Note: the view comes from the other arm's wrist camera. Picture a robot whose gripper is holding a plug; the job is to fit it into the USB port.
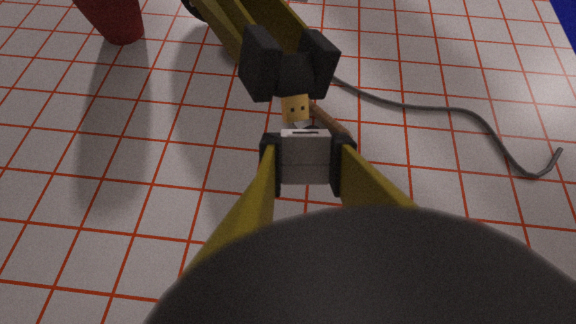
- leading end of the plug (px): [296, 120]
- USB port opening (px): [305, 132]
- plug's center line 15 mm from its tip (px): [293, 87]
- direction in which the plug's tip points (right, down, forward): [0.08, 0.93, 0.35]
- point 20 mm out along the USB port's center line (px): [306, 89]
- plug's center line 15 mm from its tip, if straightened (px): [296, 87]
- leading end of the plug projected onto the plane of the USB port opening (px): [295, 133]
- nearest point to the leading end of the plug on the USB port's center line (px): [305, 119]

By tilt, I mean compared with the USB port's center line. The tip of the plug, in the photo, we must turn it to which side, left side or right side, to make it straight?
left

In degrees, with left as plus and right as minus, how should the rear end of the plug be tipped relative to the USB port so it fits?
-4.5°

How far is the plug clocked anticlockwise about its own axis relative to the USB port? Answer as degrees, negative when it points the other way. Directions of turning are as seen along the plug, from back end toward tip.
28.3

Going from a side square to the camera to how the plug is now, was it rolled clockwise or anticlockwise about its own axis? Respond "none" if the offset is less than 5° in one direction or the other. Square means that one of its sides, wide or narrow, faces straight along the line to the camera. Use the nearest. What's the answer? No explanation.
anticlockwise

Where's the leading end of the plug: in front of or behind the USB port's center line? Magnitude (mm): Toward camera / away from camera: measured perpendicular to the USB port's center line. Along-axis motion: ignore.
1.9 mm in front

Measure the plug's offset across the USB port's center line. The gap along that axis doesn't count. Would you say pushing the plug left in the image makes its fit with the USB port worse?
Yes

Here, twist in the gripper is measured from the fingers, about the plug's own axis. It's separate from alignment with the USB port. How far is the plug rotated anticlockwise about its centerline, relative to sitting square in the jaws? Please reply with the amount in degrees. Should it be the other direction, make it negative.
0.0
